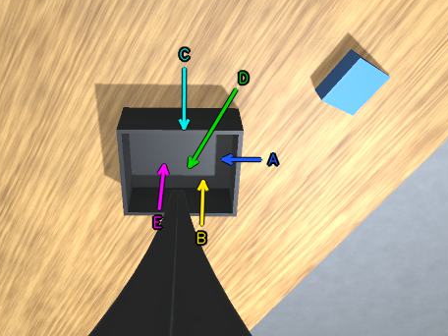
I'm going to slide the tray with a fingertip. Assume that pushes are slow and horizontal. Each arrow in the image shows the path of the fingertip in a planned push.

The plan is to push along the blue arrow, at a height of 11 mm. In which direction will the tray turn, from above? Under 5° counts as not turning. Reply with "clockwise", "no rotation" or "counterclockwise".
no rotation

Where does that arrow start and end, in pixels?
From (260, 159) to (223, 159)
